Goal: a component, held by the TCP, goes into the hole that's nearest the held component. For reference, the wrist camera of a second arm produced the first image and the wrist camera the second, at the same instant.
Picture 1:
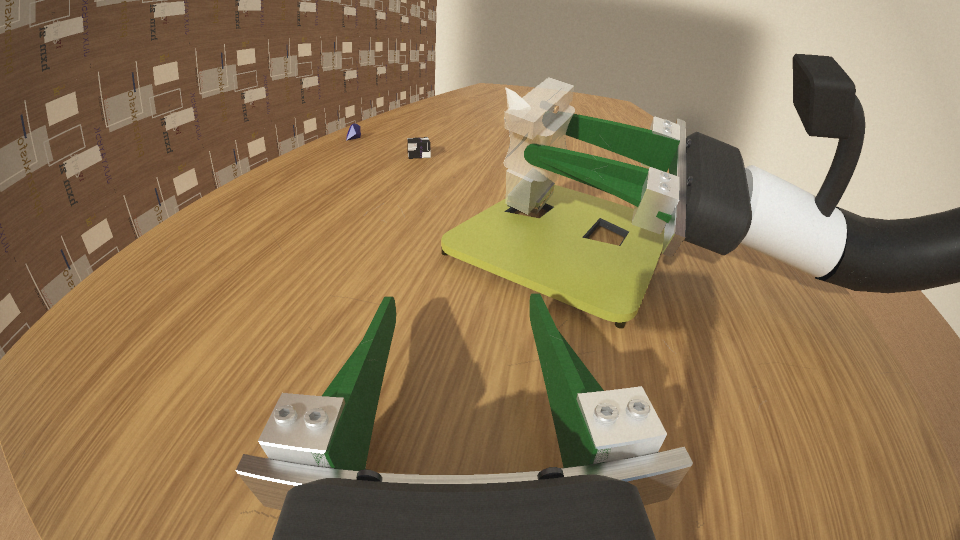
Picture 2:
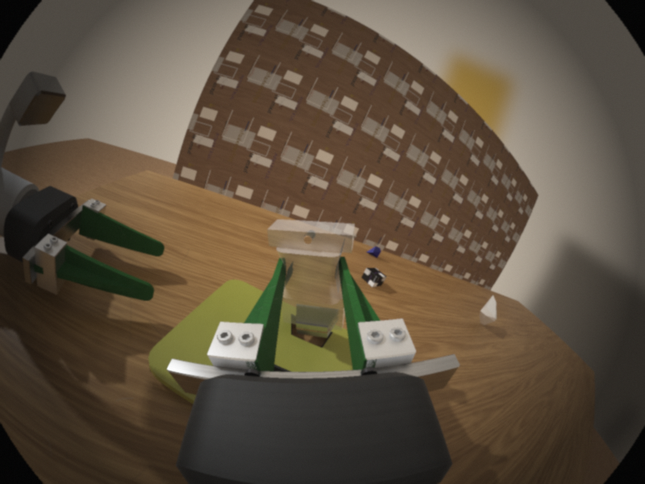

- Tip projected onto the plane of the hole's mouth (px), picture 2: (312,331)
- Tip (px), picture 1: (532,198)

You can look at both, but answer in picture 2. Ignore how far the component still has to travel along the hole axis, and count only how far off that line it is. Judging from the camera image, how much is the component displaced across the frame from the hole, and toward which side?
1.6 mm toward the right

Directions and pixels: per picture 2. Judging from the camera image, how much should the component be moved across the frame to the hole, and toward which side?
1.6 mm toward the left

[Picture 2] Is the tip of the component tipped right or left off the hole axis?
Right

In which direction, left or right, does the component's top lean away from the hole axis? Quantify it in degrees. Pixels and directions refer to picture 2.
21° left
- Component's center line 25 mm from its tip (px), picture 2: (314,301)
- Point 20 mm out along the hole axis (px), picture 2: (320,313)
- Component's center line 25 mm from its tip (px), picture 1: (535,171)

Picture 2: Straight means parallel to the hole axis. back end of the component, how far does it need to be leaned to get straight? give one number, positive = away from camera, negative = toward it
+14°
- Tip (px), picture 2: (315,326)
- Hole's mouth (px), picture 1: (532,207)
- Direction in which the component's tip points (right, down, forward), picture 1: [0.04, 0.53, 0.85]

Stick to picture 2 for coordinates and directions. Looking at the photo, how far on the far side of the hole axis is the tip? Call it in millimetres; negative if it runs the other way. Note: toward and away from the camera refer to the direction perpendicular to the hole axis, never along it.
1.6

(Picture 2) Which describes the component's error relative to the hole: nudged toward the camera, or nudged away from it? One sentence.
It's nudged away from the camera.
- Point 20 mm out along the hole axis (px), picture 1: (535,180)
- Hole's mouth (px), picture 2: (309,331)
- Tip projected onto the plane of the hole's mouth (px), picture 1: (531,206)

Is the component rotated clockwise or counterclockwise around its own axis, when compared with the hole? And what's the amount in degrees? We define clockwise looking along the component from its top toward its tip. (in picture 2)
1° clockwise
